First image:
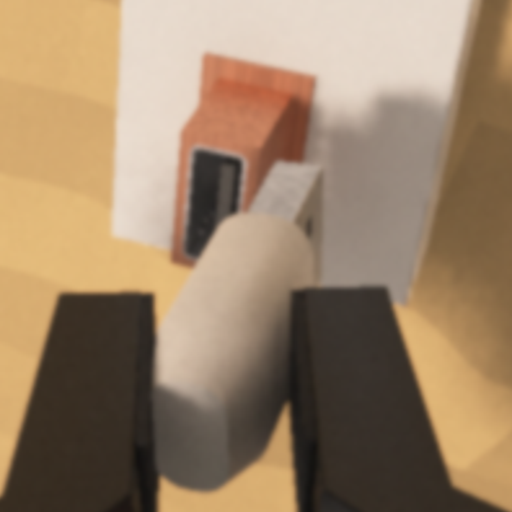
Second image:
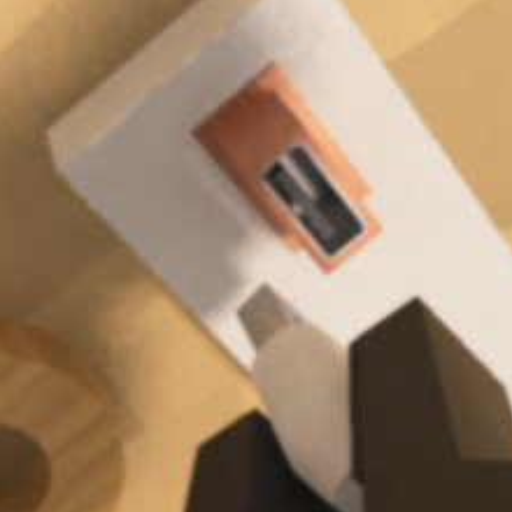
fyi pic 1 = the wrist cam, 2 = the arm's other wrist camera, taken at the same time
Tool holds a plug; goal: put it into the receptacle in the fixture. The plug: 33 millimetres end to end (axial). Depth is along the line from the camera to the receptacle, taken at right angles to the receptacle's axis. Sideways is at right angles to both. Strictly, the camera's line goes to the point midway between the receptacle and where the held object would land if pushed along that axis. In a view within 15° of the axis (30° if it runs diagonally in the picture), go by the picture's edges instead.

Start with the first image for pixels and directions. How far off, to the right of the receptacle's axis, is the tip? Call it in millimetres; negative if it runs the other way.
7.9
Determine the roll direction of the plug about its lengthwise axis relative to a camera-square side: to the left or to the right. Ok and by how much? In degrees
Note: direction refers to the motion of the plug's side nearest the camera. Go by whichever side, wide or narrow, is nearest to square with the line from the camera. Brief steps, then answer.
Across its tip, its midline runs from (276, 217) to (323, 223)
Square to the camera, that would run from (278, 209) to (321, 231)
So it's rolled about 24° to the left
Final answer: 24° left
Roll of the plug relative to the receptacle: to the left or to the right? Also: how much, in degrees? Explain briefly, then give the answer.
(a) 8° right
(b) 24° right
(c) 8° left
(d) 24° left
Across its tip, its midline runs from (276, 217) to (323, 223)
Matched to the receptacle, that would run from (276, 215) to (323, 226)
So it's rolled about 8° to the left
Final answer: c
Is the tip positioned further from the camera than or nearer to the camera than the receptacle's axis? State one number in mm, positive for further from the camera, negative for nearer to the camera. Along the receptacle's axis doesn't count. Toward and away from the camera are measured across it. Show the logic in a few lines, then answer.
The first image: tip at (299, 220), receptacle at (213, 208)
The second image: tip at (288, 328), receptacle at (314, 202)
Let g be the gap along the axis, d the offset away from the first image's camera, and s the offset to the right in the first image
s ≈ 7.9 mm
In the first image it looks -3.3 mm out along the axis: 0.56 g + 0.83 d - 0.04 s = -3.3
In the second image it looks 8.6 mm out along the axis: 0.43 g - 0.86 d - 0.28 s = 8.6
Solving: g = 7.6 mm, d = -8.8 mm
Final answer: -8.8
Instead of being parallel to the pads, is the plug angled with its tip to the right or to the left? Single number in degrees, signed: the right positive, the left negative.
17
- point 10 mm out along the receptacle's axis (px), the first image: (182, 257)
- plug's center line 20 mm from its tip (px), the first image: (240, 338)
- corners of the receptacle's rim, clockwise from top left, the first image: (193, 146), (244, 158), (232, 266), (184, 254)
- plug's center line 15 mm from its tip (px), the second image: (327, 397)
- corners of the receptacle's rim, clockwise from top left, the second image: (260, 175), (299, 142), (366, 229), (329, 259)
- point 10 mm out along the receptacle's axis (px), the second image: (341, 237)
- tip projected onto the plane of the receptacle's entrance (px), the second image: (271, 298)
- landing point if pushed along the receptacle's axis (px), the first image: (319, 182)
